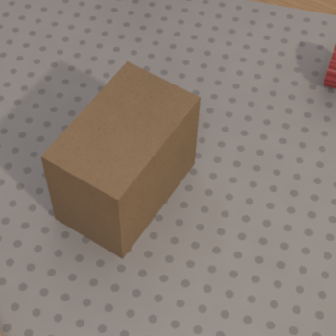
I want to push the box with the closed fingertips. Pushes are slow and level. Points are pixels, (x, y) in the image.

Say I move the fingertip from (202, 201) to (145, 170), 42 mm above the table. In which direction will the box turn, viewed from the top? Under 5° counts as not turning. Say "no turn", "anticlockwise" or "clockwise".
no turn
